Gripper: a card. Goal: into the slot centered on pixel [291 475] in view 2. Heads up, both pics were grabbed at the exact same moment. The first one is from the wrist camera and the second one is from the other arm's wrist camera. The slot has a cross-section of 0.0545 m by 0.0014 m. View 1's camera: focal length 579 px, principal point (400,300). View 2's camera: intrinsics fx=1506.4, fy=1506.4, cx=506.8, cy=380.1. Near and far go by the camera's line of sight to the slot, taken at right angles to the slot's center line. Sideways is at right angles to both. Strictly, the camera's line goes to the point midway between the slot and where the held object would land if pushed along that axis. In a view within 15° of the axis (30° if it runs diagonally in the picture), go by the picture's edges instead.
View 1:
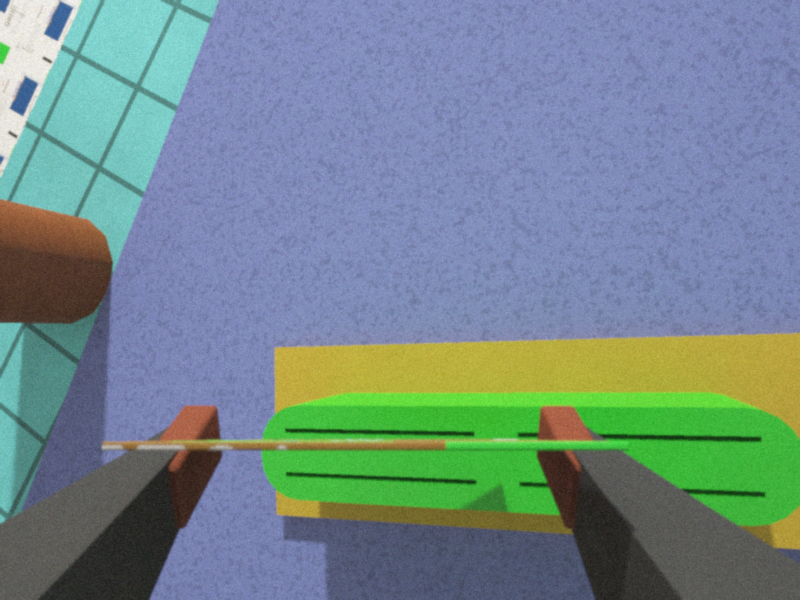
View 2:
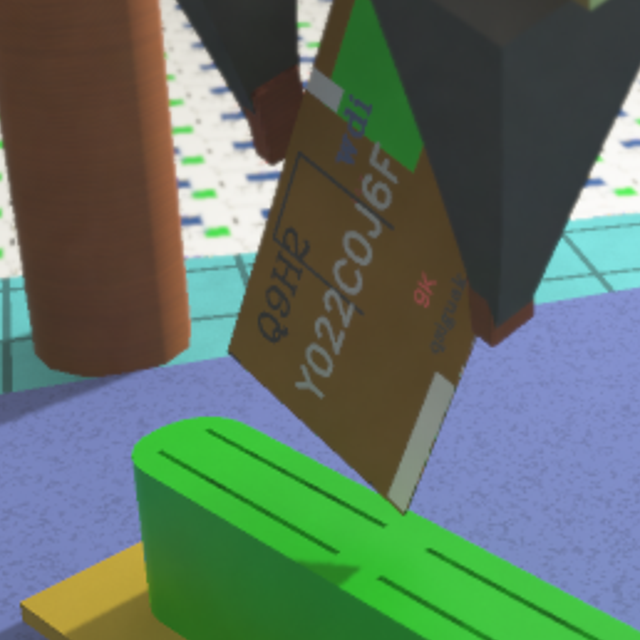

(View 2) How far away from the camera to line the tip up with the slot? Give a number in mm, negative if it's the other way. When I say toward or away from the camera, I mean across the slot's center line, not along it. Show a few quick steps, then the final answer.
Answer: View 2: tip at (312,430), slot at (291,475)
View 1: tip at (385,441), slot at (375,432)
Let g be the gap along the axis, d the offset away from view 2's camera, and s the offset to the right in view 2
s ≈ 4.7 mm
In view 2 it looks 8.3 mm out along the axis: 0.85 g + 0.52 d = 8.3
In view 1 it looks 3.0 mm across the axis (down is positive): -0.9 d - 0.44 s = 3.0
Solving: g = 13.2 mm, d = -5.6 mm
=> +5.6

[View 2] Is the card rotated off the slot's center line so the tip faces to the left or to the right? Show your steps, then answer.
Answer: Tip at (312,430)
50 mm back along its center line: (388,212)
If it were straight, that would be at (299,188)
The difference has a component of 87.0 px to the right
At about 5.64 px/mm, that's 87.0 / 5.64 = 15.4 mm
Its rear end leans asin(15.4 / 50) = 18° that way, so its tip points to the left
=> left

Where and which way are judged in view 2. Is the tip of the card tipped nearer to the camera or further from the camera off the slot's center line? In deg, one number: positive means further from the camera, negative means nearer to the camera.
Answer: +7
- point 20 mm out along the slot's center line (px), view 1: (347,445)
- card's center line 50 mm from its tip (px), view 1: (378,443)
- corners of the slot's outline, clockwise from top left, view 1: (288,428), (470,431), (470,436), (288,433)
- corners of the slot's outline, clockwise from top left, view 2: (206,432), (211,429), (384,523), (379,526)
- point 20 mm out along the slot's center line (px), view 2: (285,388)
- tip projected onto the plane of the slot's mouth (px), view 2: (315,488)
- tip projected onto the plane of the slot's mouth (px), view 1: (401,432)
